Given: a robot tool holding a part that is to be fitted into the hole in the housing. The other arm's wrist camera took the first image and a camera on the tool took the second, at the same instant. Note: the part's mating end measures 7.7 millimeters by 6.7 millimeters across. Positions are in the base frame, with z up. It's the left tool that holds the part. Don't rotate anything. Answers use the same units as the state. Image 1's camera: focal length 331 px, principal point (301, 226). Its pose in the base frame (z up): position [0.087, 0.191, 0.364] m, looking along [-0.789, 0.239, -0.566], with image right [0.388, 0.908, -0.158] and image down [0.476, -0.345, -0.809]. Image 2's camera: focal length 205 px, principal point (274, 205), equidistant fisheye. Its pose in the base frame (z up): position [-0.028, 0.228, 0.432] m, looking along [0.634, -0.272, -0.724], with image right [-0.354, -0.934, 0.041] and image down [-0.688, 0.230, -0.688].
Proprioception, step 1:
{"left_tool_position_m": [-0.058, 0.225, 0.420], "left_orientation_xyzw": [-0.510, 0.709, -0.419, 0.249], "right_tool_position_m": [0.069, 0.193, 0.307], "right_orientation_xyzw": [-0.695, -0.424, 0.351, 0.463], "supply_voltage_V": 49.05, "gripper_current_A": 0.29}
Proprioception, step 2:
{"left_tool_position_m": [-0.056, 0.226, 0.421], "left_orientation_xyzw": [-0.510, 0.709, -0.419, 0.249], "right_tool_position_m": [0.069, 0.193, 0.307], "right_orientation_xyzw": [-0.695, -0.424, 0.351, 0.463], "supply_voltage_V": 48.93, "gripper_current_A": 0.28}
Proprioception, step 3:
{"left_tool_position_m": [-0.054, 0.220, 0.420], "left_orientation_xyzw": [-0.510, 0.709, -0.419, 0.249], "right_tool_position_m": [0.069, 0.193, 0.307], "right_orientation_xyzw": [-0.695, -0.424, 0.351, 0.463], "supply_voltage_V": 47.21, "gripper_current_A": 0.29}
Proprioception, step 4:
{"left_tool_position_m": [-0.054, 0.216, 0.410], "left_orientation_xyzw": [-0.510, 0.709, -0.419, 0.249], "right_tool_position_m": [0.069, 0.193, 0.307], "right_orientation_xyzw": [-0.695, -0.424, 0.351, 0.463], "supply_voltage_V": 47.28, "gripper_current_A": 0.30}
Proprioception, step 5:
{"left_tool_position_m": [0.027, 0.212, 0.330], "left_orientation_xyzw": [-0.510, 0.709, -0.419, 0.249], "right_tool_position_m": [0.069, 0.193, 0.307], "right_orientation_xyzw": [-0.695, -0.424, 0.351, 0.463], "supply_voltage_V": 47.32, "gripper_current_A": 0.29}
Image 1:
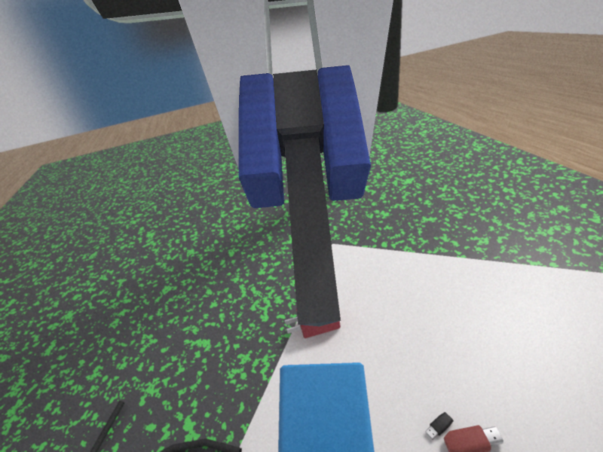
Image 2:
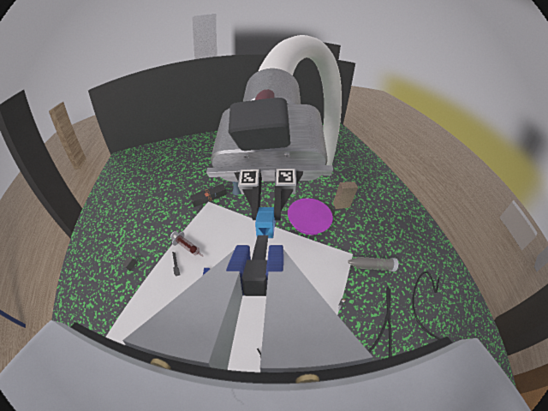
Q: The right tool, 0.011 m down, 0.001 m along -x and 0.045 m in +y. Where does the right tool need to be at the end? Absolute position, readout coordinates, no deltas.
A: [0.068, 0.238, 0.296]
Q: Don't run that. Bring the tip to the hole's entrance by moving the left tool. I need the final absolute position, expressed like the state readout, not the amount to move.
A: [0.034, 0.209, 0.327]
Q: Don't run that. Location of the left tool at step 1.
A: [-0.058, 0.225, 0.420]
